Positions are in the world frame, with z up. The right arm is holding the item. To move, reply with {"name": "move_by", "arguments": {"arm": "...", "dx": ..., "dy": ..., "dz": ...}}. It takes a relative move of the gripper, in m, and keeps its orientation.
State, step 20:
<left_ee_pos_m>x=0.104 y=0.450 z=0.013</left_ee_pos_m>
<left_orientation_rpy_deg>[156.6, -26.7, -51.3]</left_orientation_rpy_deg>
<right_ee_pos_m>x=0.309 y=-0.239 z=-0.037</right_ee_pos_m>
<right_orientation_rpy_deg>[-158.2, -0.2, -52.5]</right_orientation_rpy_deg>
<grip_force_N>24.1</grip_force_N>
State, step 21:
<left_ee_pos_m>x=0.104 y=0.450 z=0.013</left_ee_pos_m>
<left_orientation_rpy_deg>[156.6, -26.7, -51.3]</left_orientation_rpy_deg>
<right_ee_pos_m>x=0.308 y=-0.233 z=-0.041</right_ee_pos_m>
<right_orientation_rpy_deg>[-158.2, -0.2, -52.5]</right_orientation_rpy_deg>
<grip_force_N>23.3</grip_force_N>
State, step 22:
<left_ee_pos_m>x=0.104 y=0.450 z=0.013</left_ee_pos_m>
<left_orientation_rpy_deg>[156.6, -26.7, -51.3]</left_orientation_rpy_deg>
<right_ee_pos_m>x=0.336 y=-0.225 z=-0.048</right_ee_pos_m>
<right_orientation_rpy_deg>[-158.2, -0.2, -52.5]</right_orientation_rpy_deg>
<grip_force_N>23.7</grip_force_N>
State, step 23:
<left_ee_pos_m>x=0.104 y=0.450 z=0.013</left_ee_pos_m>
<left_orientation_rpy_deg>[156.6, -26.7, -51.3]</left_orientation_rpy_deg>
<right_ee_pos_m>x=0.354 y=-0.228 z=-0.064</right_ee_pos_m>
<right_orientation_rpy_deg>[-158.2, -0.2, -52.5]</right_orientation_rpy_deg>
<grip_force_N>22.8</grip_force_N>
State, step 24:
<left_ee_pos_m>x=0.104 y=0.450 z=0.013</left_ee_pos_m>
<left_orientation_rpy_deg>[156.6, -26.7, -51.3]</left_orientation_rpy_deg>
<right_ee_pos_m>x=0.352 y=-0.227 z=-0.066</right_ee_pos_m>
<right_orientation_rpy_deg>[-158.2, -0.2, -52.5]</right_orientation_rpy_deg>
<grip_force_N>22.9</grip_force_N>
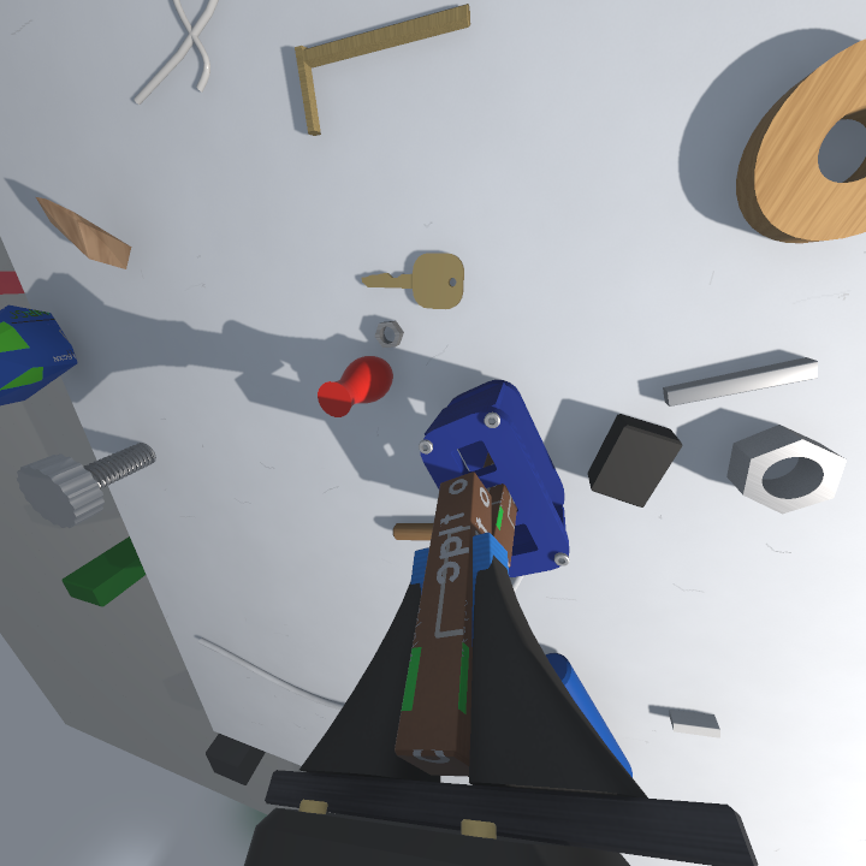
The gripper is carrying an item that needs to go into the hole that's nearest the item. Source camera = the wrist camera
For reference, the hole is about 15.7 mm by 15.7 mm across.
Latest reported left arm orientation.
[156.6, -26.7, -51.3]
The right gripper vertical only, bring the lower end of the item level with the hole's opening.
{"name": "move_by", "arguments": {"arm": "right", "dx": 0.000, "dy": 0.000, "dz": -0.023}}
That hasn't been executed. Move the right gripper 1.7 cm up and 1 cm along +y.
{"name": "move_by", "arguments": {"arm": "right", "dx": 0.000, "dy": 0.010, "dz": 0.017}}
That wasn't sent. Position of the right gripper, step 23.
x=0.354 y=-0.228 z=-0.064
